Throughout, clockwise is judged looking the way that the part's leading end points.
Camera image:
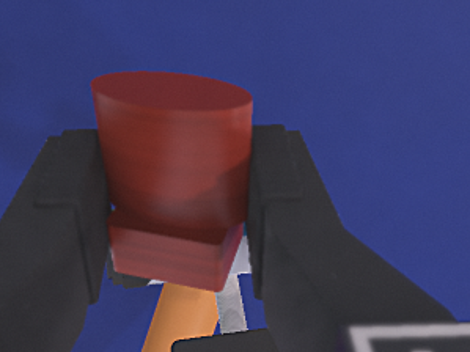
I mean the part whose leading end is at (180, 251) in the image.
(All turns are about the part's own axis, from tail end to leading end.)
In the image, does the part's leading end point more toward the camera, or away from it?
away

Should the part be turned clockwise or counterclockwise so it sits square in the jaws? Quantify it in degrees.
counterclockwise, 17°

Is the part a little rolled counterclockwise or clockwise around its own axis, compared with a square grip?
clockwise
